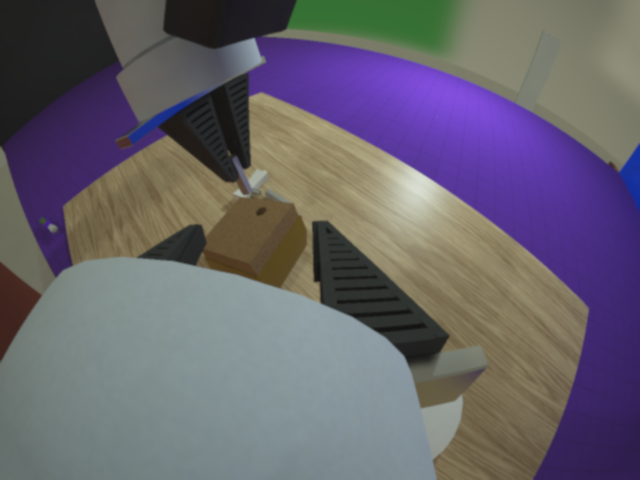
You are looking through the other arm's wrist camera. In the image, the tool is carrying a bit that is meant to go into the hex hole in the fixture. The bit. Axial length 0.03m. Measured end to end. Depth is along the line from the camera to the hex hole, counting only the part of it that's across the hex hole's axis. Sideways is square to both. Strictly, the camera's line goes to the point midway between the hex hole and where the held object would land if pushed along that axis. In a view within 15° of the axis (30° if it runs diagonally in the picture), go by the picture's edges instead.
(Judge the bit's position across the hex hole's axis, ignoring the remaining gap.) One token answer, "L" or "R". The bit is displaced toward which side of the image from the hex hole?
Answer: L
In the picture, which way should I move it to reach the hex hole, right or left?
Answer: right
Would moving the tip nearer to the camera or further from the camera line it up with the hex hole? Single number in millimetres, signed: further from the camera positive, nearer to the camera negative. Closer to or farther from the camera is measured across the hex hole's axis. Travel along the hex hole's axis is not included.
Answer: -2.9
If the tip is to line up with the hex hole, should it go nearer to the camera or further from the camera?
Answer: nearer
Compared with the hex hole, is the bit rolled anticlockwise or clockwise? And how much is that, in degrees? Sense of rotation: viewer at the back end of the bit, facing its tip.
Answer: Hard to tell from this view: probably between 4.0 deg clockwise and 31.0 deg anticlockwise. A closer look or another angle would help.
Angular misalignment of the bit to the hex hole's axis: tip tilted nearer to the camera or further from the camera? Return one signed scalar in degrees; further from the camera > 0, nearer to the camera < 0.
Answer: 0.0
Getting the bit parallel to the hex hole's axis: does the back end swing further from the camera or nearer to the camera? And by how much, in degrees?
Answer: 0.0 deg
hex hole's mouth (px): [260, 211]
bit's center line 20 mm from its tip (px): [236, 169]
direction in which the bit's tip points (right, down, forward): [0.22, 0.66, 0.72]
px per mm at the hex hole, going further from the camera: 0.7
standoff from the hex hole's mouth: 18.4 mm
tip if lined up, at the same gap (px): [251, 192]
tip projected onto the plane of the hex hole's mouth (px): [256, 210]
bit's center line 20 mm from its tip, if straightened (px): [236, 169]
